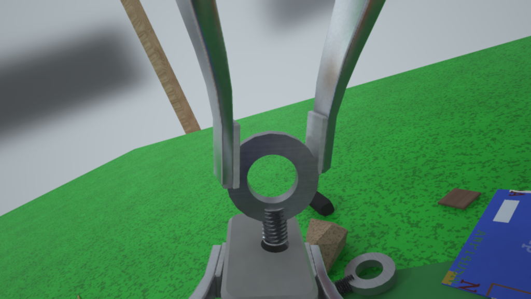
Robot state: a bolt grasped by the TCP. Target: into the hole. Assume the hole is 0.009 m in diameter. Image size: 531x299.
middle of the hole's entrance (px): (275, 243)
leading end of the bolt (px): (275, 239)
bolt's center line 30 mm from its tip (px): (270, 146)
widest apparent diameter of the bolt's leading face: 24 px
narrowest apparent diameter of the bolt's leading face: 13 px
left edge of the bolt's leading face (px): (263, 240)
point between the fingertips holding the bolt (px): (274, 176)
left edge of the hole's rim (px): (260, 243)
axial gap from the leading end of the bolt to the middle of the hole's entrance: 1.7 mm
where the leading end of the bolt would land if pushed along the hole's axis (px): (275, 244)
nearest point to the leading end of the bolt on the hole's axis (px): (275, 239)

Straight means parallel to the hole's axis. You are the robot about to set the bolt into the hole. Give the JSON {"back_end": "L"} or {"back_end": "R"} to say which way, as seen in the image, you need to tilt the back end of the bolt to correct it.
{"back_end": "R"}

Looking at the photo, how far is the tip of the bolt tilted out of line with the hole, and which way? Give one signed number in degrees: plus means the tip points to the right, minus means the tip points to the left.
4°

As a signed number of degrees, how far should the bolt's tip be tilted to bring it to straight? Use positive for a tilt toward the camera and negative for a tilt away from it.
-3°
